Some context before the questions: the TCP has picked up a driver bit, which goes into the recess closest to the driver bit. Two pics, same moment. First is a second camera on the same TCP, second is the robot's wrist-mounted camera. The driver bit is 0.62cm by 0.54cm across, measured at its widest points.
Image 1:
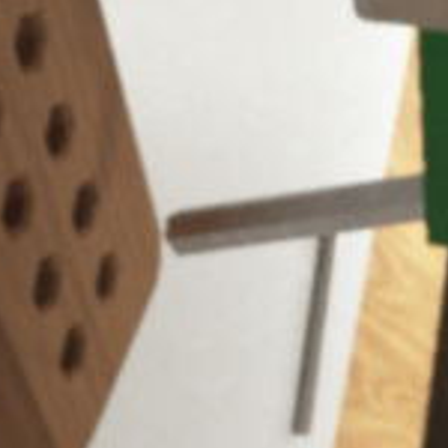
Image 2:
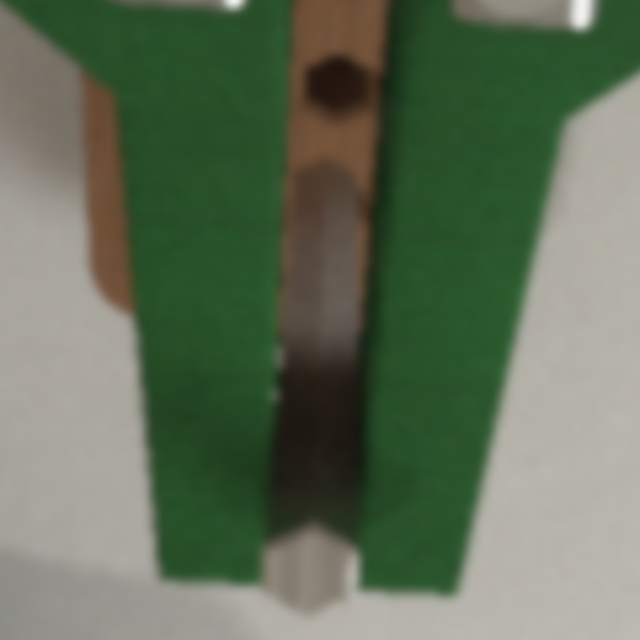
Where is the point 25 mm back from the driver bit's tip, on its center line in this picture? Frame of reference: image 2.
(320, 295)
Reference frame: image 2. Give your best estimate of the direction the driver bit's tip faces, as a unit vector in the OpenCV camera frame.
[0.01, -0.44, 0.90]
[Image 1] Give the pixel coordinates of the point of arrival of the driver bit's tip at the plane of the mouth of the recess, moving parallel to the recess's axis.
(87, 223)
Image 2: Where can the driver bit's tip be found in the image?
(325, 189)
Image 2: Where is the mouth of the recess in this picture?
(336, 88)
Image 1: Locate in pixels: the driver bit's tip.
(175, 233)
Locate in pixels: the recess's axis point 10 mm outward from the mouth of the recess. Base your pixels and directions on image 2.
(333, 159)
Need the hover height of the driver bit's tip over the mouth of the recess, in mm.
11.6
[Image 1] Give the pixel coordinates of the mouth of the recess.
(85, 209)
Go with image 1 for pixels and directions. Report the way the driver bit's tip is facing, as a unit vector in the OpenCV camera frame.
[-0.95, 0.13, 0.29]
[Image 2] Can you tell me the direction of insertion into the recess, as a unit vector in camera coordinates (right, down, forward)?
[0.02, -0.73, 0.68]
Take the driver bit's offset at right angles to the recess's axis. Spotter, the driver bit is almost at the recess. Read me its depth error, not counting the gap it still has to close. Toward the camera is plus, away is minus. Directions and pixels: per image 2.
-2.0 mm
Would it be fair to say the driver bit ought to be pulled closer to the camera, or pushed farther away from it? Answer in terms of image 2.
pulled
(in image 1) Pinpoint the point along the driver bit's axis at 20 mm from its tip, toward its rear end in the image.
(314, 212)
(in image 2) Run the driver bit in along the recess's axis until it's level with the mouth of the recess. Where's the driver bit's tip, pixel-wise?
(328, 106)
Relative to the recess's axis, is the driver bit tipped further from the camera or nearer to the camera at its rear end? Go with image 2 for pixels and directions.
Nearer
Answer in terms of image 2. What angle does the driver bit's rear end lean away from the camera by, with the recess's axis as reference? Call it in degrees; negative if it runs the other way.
-21
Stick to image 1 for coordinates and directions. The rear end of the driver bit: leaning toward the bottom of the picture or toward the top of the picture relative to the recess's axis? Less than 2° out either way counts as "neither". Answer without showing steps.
Up
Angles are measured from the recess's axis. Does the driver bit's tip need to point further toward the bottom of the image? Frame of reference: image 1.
No
